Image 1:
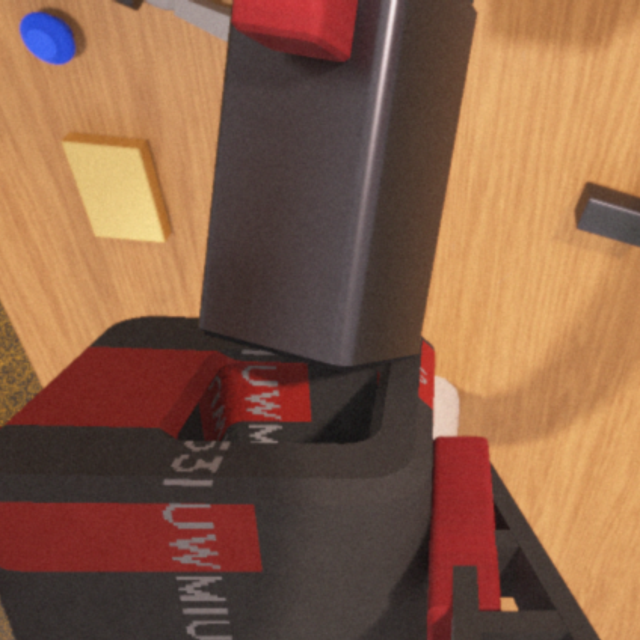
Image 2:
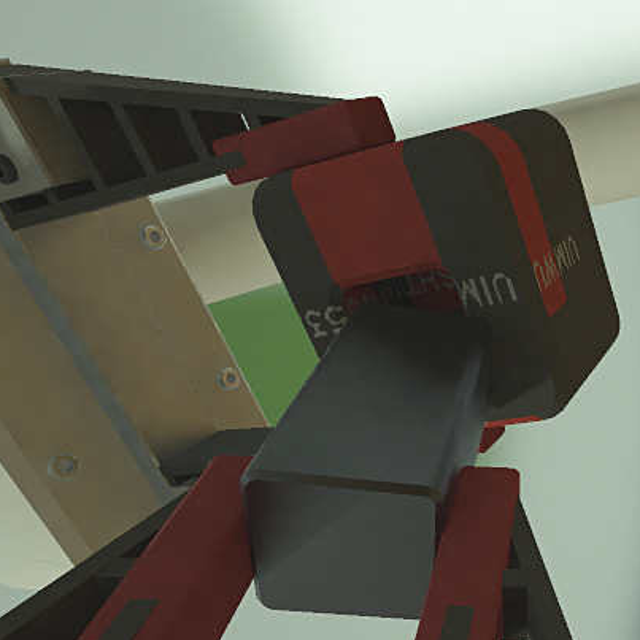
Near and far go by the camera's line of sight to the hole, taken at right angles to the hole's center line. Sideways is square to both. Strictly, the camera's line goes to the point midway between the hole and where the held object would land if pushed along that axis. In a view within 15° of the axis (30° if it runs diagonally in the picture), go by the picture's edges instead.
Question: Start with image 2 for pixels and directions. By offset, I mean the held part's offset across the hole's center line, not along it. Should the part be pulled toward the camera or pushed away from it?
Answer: pushed

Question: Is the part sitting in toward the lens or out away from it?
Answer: in

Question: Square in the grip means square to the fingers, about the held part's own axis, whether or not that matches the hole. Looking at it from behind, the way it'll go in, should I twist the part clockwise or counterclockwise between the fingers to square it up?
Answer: counterclockwise

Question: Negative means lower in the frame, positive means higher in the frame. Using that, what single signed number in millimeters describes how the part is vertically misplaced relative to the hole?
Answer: -4 mm

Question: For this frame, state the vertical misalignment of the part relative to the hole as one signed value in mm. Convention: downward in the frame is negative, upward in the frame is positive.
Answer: -4 mm

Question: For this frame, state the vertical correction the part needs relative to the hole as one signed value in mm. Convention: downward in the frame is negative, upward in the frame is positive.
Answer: +4 mm

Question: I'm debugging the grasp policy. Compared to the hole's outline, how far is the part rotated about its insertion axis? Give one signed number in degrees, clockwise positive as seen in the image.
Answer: 25°

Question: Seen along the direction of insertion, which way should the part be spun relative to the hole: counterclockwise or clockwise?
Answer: It should be spun counterclockwise.

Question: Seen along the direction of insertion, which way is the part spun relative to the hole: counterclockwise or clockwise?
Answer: It's spun clockwise.

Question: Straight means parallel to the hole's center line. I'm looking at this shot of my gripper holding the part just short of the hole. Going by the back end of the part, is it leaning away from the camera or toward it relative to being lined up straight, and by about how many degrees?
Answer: Toward the camera, 11°

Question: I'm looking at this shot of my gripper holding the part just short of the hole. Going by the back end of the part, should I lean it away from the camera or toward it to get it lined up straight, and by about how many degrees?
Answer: Away from the camera, 11°

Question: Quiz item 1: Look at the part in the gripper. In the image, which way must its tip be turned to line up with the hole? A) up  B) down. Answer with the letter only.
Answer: B

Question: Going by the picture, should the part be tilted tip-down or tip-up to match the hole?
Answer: tip-down

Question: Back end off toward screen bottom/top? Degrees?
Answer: Toward screen bottom, 14°
